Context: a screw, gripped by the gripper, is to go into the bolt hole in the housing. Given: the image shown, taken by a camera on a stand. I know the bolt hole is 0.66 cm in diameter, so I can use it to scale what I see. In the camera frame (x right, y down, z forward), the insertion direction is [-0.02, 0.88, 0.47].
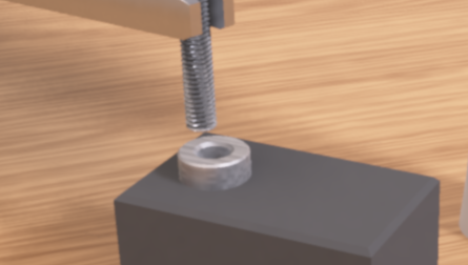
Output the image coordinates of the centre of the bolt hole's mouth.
(213, 150)
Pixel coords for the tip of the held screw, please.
(201, 125)
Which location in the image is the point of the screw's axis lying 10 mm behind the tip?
(198, 77)
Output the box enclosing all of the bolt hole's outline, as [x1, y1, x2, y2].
[196, 142, 230, 157]
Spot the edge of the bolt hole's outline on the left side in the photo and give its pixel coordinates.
(196, 151)
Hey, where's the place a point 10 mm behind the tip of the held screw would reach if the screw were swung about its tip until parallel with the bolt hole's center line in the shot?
(198, 77)
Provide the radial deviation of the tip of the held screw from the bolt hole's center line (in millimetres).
2.0
